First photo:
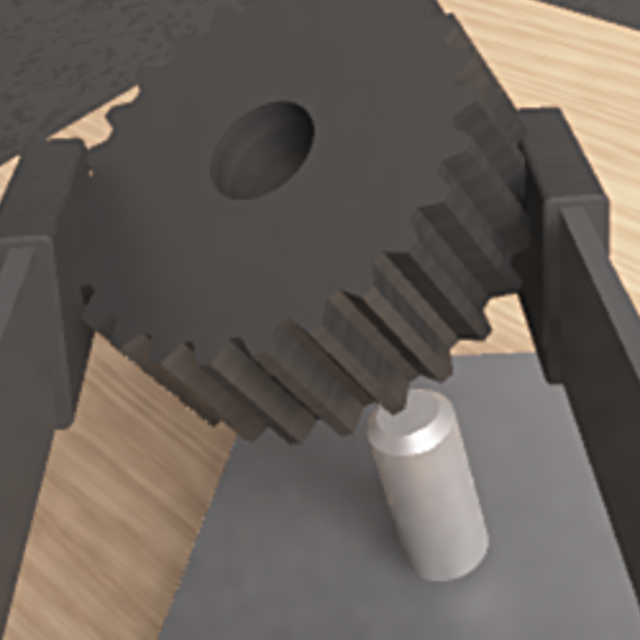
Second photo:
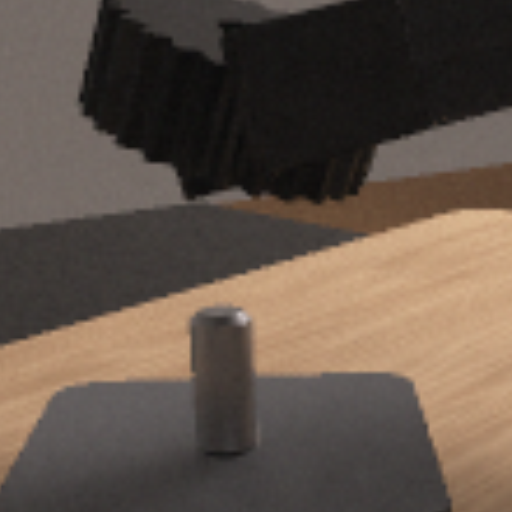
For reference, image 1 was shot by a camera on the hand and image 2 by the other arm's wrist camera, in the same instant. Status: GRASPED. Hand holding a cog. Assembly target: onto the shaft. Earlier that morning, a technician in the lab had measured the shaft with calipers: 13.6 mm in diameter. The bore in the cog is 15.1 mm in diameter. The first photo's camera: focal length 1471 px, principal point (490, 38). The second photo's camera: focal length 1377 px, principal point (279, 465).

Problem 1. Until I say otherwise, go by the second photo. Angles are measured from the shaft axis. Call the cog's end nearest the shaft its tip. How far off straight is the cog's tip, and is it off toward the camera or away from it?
12°, away from the camera
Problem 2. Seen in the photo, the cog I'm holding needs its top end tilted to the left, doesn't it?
Yes
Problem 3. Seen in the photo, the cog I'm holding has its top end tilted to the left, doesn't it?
No
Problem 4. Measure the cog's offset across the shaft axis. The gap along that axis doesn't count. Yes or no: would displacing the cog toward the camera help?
No
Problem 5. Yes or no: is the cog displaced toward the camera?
Yes
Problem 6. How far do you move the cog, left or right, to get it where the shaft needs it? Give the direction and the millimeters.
2.6 mm left
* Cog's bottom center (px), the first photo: (341, 237)
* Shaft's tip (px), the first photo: (407, 412)
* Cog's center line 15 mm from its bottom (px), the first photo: (288, 178)
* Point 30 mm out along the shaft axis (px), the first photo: (362, 256)
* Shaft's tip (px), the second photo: (220, 310)
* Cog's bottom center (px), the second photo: (223, 139)
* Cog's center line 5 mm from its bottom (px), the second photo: (230, 116)
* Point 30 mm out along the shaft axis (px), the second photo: (212, 167)
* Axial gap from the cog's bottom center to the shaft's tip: 35.5 mm
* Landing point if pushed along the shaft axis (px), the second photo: (232, 311)
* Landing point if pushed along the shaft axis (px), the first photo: (396, 425)
